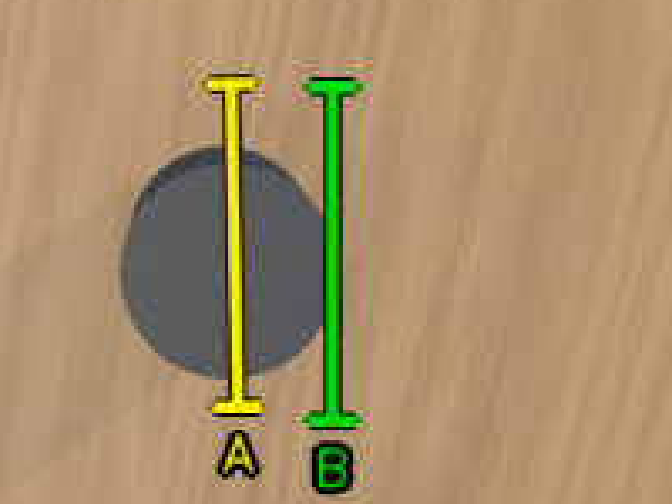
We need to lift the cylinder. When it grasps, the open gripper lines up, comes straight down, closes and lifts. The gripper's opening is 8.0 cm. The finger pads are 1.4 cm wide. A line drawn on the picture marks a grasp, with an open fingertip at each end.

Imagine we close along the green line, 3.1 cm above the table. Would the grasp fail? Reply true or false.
true
